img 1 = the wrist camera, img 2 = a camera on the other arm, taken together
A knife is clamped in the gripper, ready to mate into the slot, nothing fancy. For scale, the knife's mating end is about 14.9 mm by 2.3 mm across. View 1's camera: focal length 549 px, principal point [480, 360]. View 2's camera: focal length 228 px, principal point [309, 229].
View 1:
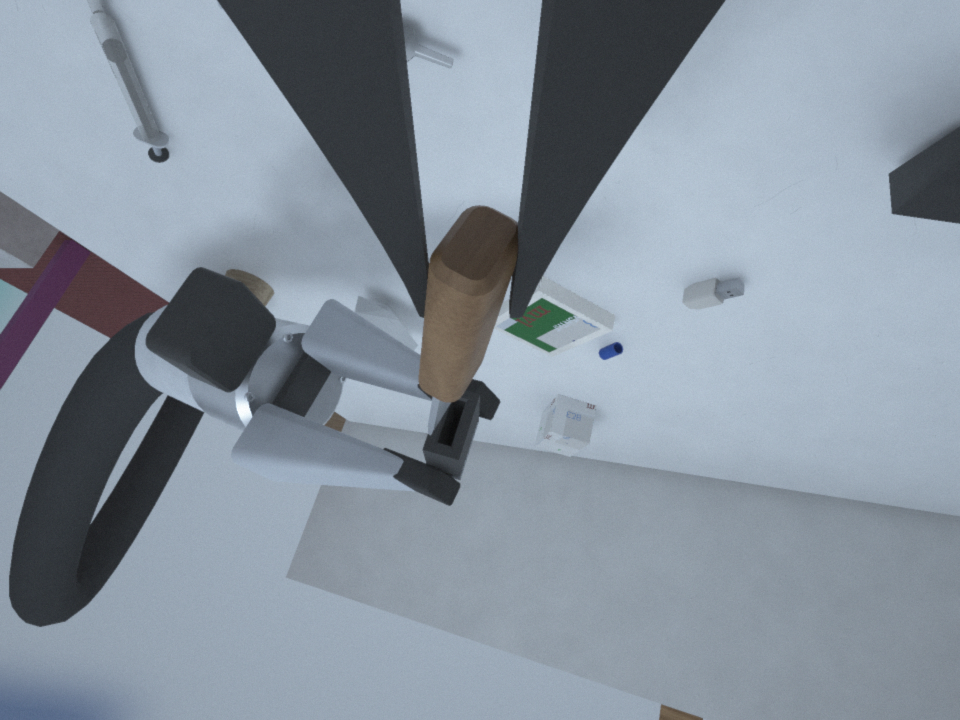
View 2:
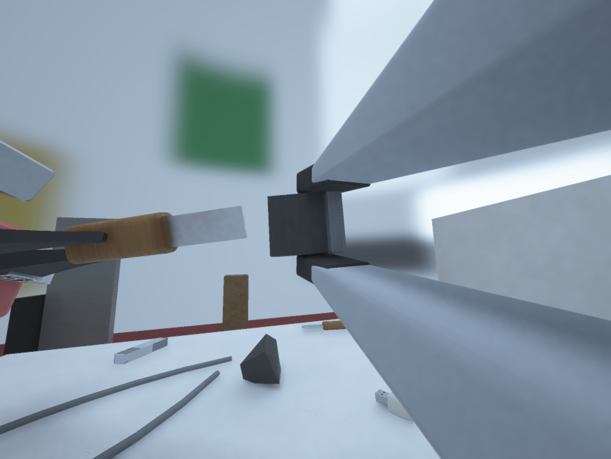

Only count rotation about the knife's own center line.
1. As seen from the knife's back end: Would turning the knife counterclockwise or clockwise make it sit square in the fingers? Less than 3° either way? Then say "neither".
counterclockwise

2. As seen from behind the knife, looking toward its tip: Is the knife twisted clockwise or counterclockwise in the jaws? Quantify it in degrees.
clockwise, 29°

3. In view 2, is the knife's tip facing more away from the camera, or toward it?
toward

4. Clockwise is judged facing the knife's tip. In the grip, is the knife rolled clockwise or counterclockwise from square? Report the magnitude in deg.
counterclockwise, 29°

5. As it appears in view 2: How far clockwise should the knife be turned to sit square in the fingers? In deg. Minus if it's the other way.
29
